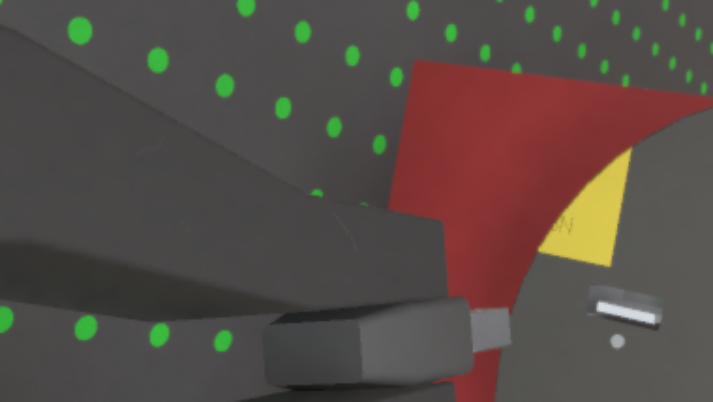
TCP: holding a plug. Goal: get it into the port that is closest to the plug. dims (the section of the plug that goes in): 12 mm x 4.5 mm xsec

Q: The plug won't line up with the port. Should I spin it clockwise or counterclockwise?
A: Spin it 15° clockwise.
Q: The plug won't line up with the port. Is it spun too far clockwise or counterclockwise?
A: It's spun 15° too far counterclockwise.
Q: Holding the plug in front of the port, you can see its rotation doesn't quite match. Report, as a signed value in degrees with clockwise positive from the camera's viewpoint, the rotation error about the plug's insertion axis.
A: -15 degrees
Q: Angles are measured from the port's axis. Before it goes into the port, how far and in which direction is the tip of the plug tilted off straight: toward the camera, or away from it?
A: 4° away from the camera
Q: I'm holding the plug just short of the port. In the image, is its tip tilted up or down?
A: Up
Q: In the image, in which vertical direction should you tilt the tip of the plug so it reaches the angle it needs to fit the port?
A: Down
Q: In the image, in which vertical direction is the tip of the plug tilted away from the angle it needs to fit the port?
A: Up
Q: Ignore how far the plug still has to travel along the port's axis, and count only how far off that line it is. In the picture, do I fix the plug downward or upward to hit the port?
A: Fix it upward in the picture.
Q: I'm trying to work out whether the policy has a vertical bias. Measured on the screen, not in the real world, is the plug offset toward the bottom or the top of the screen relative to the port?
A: Bottom
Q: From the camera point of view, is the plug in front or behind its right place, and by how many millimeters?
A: Behind, 3.3 mm
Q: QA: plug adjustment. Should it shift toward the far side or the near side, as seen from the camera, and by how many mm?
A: Near side, 3.3 mm
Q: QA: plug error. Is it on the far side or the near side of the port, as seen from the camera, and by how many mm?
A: Far side, 3.3 mm
